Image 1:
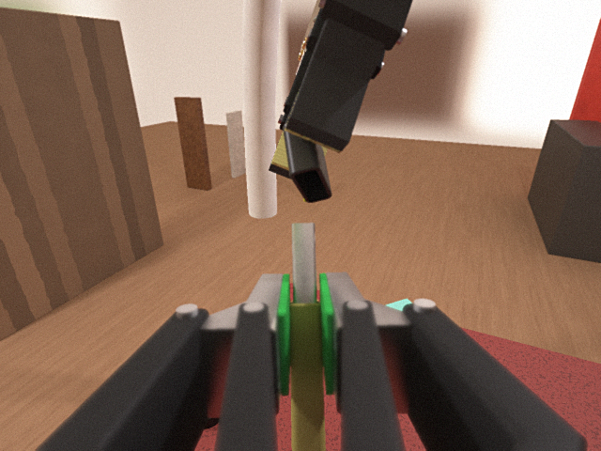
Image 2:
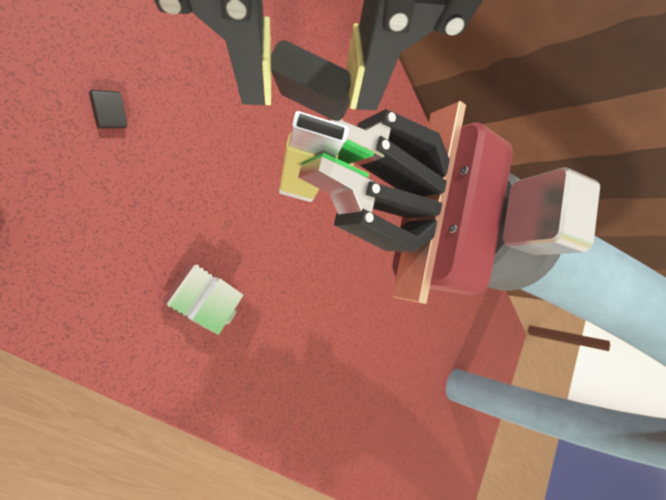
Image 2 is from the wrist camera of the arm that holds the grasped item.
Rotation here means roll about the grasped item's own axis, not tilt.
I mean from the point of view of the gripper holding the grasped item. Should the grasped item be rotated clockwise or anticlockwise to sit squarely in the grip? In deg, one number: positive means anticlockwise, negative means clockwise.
+27
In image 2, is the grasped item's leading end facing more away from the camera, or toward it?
Away
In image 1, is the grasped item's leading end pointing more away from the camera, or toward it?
Toward
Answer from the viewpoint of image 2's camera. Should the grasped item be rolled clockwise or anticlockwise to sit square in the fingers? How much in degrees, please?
Anticlockwise, 27 degrees
